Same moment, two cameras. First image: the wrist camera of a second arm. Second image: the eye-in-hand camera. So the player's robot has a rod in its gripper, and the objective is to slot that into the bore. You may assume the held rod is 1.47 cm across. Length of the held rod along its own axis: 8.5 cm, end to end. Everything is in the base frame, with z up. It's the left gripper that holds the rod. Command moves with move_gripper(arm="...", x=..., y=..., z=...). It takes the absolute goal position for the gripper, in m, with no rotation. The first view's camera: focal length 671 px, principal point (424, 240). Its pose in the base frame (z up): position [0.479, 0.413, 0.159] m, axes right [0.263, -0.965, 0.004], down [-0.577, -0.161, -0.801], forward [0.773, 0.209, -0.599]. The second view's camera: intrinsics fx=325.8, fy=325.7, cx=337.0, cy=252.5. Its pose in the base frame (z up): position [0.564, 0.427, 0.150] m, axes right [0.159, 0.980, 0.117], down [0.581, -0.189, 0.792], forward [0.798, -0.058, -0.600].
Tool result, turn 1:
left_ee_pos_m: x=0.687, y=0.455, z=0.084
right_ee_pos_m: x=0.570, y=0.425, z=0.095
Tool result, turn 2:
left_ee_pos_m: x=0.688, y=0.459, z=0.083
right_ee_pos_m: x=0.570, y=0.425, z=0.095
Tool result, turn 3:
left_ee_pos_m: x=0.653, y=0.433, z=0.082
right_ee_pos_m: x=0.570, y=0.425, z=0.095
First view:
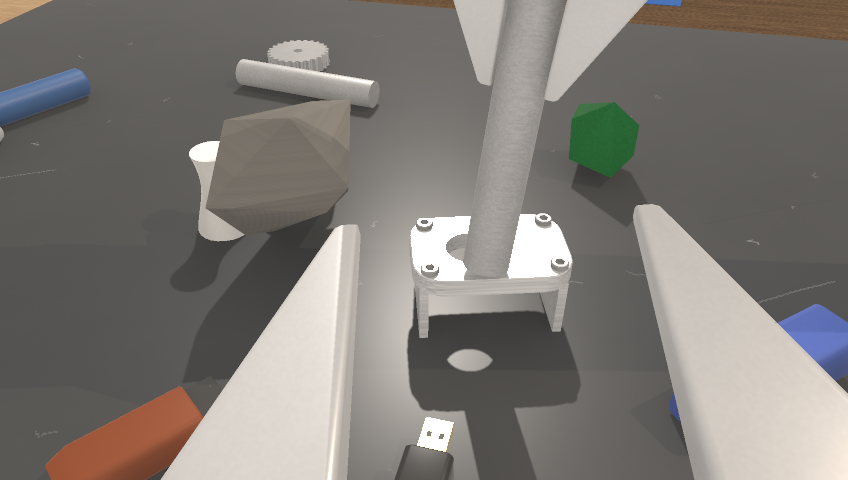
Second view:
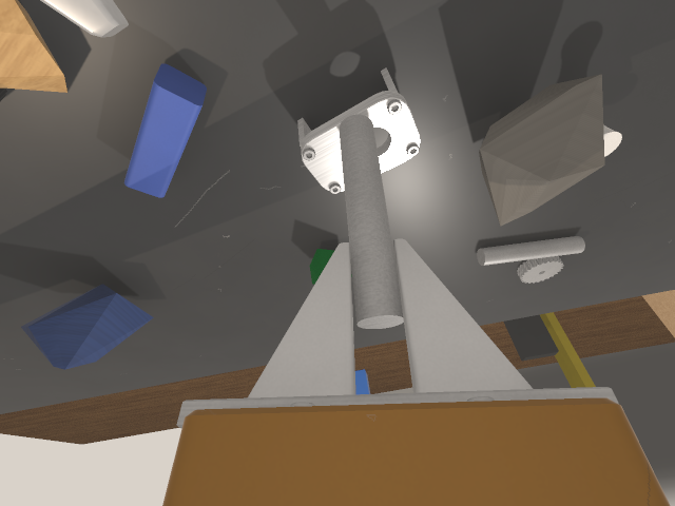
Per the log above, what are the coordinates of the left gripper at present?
x=0.653, y=0.433, z=0.082
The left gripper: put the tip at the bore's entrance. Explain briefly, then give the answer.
Now at x=0.653, y=0.433, z=0.082
Move by x=0.011, y=0.008, z=-0.003
x: 0.653 + 0.011 = 0.664
y: 0.433 + 0.008 = 0.441
z: 0.082 - 0.003 = 0.079
Answer: move_gripper(arm="left", x=0.664, y=0.441, z=0.079)
